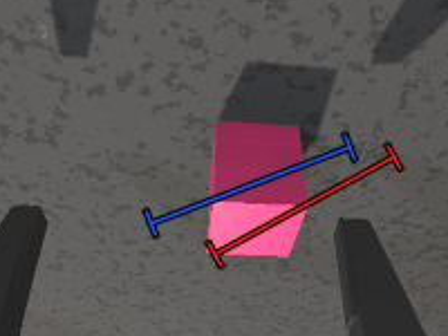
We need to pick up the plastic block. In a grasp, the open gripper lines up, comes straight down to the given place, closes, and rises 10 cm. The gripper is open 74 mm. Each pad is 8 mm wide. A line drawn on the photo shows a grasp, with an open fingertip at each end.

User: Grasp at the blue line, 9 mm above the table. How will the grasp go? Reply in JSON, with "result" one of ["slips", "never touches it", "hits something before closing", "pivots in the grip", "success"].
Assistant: {"result": "success"}
